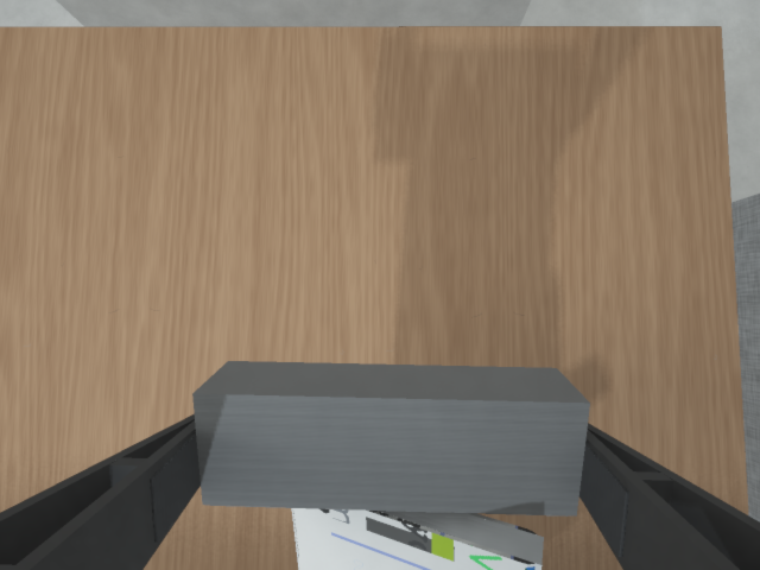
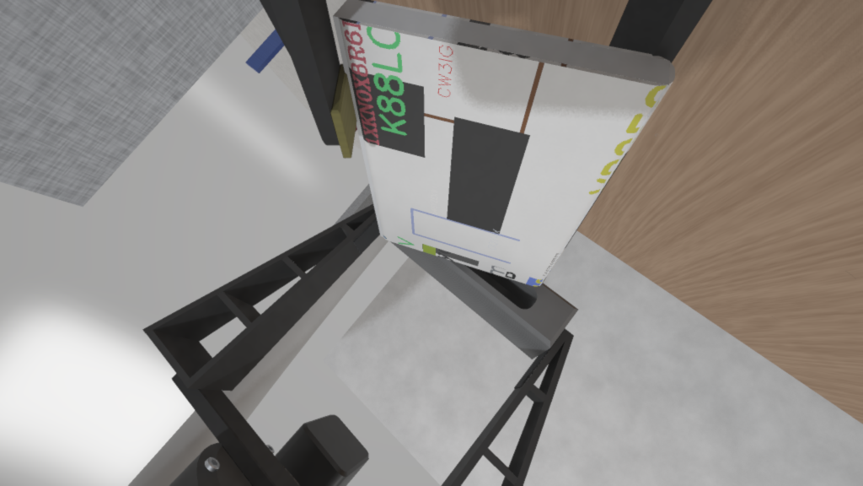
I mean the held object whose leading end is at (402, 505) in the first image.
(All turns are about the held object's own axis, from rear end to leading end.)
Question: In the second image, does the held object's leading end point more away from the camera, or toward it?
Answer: Away
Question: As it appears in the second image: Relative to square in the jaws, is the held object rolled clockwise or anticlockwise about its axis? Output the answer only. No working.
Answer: Clockwise
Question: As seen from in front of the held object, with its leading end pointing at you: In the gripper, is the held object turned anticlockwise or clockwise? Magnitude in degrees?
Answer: 19.8 degrees anticlockwise
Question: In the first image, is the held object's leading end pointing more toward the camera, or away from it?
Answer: Toward
